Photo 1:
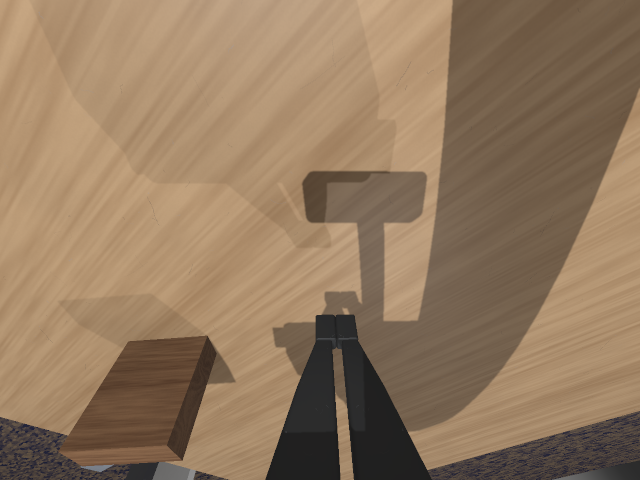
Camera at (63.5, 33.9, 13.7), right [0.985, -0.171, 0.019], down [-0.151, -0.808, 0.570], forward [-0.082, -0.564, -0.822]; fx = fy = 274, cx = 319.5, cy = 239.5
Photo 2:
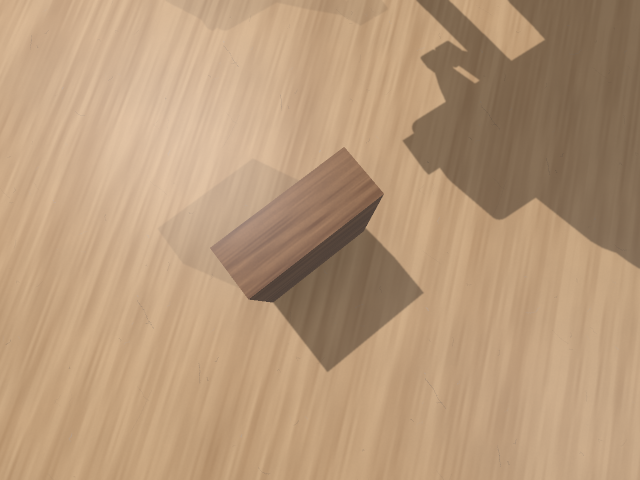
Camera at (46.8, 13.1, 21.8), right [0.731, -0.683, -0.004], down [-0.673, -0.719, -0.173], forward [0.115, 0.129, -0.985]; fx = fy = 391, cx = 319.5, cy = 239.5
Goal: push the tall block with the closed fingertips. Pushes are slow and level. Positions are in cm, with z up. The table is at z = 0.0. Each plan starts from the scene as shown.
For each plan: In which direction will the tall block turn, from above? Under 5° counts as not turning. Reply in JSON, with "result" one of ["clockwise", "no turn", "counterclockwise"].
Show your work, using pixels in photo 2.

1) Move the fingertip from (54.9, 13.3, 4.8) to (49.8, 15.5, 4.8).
Center of mass: (302, 237)
Path: (446, 181) to (333, 221)
The line of the push goes through the center of mass.
That leaves almost no lever to turn it.
Answer: {"result": "no turn"}

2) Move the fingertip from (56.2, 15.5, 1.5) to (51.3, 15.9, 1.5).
Center of mass: (302, 237)
Path: (416, 157) to (347, 211)
The line of the push goes through the center of mass.
That leaves almost no lever to turn it.
Answer: {"result": "no turn"}
